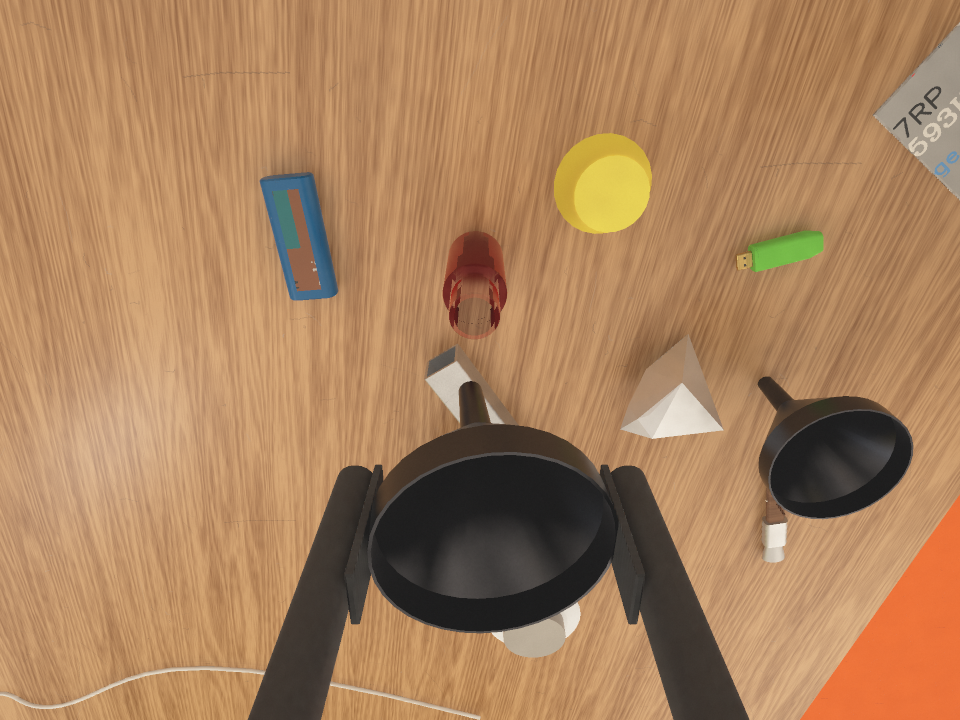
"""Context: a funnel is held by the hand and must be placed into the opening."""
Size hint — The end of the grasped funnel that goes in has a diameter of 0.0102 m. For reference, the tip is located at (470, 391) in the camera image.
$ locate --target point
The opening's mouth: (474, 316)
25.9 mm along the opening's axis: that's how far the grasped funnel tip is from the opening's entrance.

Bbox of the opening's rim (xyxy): [453, 297, 495, 335]
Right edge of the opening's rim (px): (495, 317)
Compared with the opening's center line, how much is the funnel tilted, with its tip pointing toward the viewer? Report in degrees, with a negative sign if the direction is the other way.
1
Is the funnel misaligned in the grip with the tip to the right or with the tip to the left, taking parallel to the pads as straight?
Left
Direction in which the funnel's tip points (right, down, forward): [-0.10, -0.48, 0.87]
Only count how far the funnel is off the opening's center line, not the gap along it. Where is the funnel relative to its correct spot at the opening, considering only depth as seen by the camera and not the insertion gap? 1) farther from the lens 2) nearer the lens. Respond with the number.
1
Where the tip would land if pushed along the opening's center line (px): (471, 356)
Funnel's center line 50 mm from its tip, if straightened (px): (467, 488)
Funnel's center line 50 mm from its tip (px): (485, 489)
